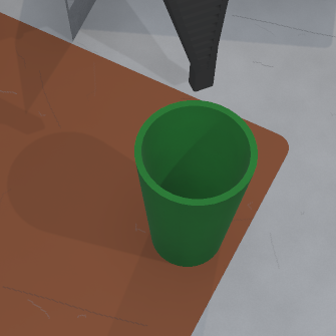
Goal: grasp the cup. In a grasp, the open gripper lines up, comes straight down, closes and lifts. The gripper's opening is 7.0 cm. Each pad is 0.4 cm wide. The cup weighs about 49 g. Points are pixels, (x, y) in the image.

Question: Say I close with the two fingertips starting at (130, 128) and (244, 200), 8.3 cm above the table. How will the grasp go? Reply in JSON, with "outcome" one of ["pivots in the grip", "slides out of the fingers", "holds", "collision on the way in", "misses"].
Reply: {"outcome": "holds"}
